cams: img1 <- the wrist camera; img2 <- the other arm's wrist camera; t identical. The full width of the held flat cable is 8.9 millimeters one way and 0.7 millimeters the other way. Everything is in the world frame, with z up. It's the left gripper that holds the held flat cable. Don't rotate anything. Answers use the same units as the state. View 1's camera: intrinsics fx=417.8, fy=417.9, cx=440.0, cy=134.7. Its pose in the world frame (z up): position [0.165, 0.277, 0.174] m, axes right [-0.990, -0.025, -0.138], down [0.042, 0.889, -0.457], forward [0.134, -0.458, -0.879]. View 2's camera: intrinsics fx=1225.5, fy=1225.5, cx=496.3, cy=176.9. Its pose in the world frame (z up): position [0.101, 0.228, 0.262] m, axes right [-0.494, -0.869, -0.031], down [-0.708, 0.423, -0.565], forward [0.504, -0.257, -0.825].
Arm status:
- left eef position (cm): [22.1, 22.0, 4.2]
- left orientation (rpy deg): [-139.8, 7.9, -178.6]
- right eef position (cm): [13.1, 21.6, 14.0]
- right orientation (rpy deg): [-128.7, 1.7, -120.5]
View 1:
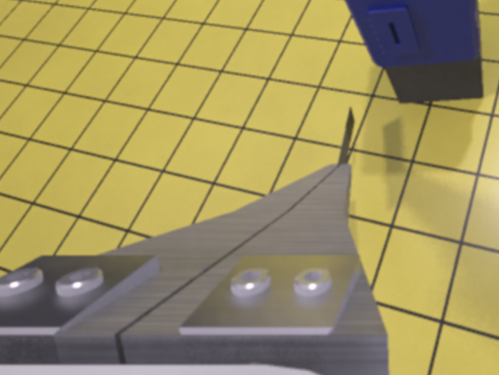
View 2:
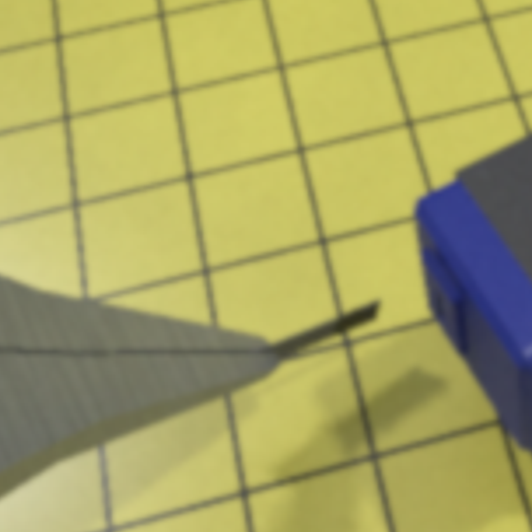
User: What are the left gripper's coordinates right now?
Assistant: [22.1, 22.0, 4.2]
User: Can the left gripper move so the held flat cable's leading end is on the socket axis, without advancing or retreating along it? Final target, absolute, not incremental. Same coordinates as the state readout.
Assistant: [19.5, 22.0, 8.2]
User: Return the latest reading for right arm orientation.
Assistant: [-128.7, 1.7, -120.5]
